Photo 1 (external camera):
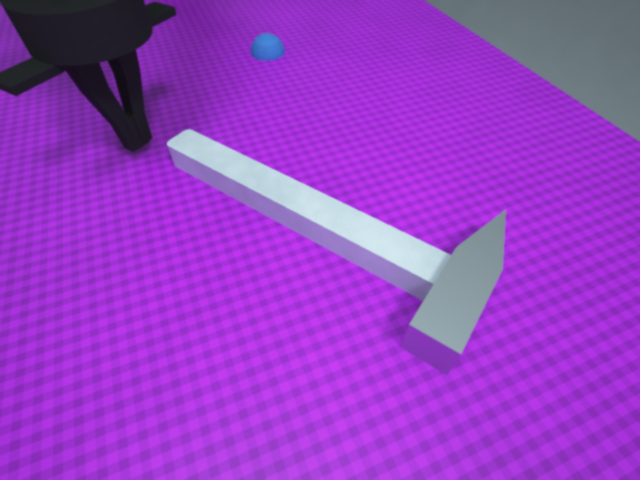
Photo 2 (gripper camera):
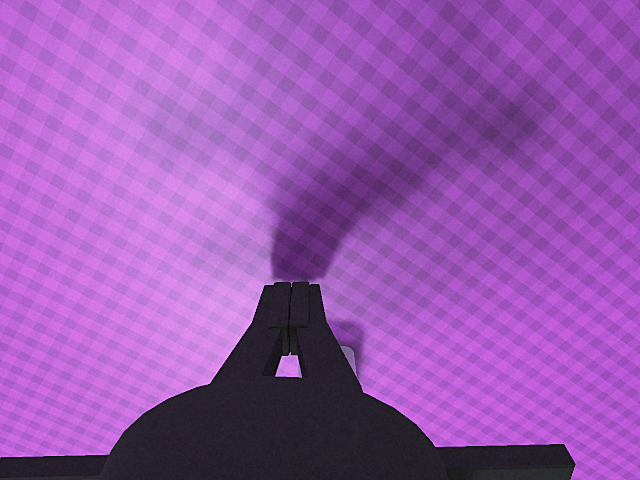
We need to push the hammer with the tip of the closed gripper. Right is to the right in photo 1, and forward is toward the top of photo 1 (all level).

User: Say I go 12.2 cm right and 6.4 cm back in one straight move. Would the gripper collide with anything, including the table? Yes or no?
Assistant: Yes
